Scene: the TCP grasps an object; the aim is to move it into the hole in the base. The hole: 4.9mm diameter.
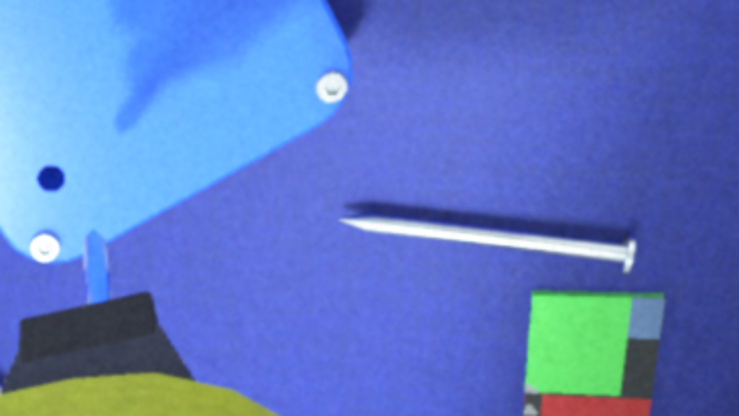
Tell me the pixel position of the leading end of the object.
[93, 231]
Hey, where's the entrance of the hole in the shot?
[51, 178]
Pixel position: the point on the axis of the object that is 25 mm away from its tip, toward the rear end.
[99, 294]
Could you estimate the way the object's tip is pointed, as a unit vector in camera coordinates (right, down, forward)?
[-0.03, -0.47, 0.88]
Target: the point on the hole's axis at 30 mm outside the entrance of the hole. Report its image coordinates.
[52, 242]
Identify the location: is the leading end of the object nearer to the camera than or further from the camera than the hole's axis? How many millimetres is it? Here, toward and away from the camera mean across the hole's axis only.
further, 0.7 mm
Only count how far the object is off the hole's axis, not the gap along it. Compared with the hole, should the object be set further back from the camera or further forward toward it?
Further forward
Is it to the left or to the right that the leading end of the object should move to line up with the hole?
left
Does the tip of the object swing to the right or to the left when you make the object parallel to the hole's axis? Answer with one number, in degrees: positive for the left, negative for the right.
0
